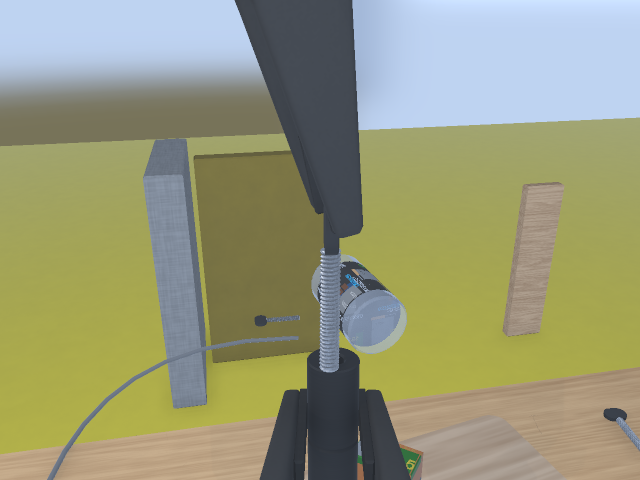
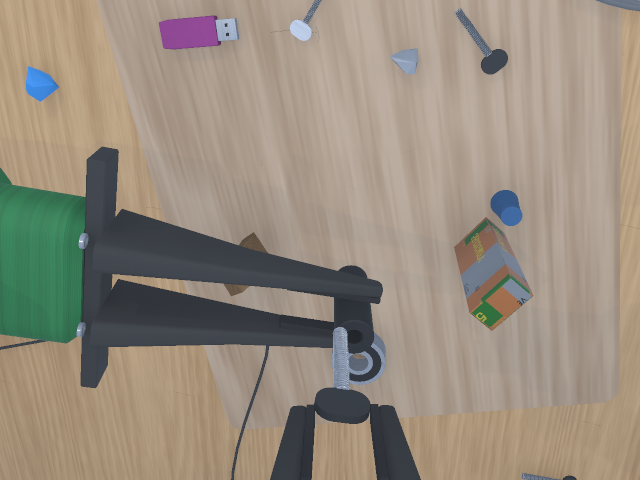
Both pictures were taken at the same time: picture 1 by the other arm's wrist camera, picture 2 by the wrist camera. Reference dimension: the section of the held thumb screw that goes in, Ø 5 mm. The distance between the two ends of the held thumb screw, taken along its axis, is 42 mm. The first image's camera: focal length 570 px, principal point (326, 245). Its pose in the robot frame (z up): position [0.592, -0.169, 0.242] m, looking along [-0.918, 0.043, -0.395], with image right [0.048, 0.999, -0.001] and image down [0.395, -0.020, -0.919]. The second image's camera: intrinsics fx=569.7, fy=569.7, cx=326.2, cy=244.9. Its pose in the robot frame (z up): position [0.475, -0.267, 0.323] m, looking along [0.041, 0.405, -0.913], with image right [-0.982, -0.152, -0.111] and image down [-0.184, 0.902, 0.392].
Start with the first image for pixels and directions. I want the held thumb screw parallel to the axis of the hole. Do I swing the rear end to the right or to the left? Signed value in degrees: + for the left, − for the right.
1

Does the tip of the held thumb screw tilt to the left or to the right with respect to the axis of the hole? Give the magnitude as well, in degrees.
1 deg left

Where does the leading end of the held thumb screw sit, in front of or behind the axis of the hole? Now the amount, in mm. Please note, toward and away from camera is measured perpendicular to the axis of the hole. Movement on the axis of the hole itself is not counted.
5.2 mm in front

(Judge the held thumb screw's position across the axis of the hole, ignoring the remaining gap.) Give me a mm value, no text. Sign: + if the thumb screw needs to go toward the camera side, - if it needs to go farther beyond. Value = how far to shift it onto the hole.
-5.2

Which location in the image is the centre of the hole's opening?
(333, 358)

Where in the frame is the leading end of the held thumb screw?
(329, 368)

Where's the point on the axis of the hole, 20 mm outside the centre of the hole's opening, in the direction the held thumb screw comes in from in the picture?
(333, 286)

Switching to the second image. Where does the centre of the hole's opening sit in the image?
(354, 337)

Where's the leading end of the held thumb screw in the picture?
(340, 332)

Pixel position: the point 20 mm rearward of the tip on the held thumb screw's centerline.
(341, 369)

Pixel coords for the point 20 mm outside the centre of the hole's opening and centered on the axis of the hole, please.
(356, 374)

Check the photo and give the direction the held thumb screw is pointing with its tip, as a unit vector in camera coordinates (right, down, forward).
[0.00, -0.43, 0.90]

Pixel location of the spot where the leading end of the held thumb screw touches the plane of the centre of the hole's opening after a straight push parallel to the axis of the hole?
(340, 332)

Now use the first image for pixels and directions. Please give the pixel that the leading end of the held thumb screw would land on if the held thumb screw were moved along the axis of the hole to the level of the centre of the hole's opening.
(329, 368)
